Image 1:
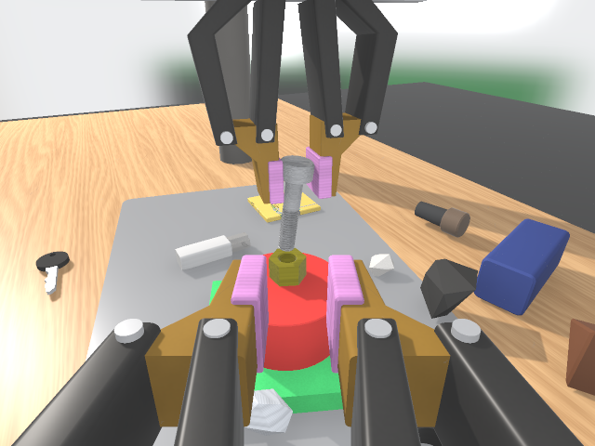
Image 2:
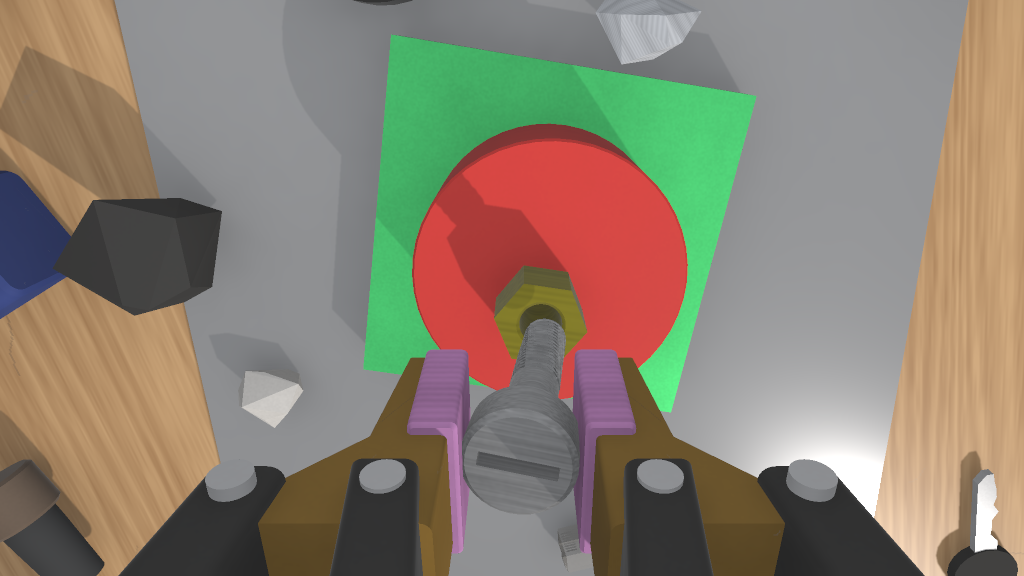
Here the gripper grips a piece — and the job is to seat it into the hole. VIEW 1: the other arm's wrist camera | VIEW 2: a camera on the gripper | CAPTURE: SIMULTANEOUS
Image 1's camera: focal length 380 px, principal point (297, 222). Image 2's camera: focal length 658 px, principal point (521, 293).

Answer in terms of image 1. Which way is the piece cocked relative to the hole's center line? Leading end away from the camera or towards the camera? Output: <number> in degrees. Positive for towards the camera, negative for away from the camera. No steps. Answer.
-1
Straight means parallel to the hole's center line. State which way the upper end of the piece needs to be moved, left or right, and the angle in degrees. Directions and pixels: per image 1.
Left, 7 degrees
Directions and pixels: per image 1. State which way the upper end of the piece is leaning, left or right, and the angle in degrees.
Right, 7 degrees
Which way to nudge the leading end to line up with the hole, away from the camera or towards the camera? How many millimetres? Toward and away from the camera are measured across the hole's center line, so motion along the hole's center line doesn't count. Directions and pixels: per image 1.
0.1 mm away
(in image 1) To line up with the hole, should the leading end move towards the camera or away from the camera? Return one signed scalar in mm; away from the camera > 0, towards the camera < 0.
+0.1
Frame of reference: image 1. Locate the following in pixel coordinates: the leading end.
(286, 247)
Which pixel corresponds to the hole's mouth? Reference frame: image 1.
(287, 257)
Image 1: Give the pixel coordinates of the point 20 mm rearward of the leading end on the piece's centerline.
(290, 210)
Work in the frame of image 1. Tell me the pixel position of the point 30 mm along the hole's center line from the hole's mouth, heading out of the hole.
(286, 201)
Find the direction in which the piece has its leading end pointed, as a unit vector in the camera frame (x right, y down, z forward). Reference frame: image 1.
[-0.12, 0.86, 0.49]
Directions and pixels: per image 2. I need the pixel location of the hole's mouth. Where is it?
(540, 325)
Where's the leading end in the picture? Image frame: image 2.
(545, 337)
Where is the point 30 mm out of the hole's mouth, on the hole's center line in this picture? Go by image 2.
(546, 402)
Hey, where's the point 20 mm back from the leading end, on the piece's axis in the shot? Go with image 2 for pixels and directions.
(535, 383)
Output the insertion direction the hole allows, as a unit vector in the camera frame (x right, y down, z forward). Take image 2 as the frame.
[0.00, -0.35, 0.94]
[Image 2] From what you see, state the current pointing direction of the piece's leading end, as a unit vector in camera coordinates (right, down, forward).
[0.11, -0.30, 0.95]
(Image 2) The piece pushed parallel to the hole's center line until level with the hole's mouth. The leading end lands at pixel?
(544, 325)
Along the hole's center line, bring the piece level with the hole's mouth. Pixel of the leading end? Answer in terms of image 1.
(286, 257)
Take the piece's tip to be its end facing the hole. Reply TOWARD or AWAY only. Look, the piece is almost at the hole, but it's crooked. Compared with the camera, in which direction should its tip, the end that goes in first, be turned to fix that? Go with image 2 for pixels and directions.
TOWARD
